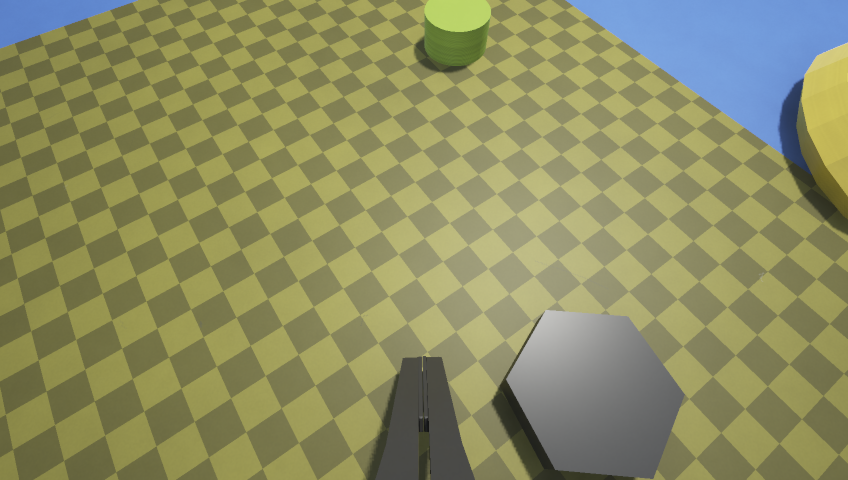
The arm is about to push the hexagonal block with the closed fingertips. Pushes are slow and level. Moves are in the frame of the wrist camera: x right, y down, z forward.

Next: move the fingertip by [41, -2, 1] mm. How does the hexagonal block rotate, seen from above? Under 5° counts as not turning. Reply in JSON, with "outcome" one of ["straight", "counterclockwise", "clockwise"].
{"outcome": "clockwise"}

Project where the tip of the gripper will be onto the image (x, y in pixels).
[538, 355]

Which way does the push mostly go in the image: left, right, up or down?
right

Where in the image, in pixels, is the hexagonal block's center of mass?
[587, 389]

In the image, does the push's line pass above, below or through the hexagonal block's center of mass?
Above it

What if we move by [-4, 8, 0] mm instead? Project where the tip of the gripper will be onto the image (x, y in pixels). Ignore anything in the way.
[410, 384]

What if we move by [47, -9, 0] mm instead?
[557, 337]

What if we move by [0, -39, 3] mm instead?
[422, 250]
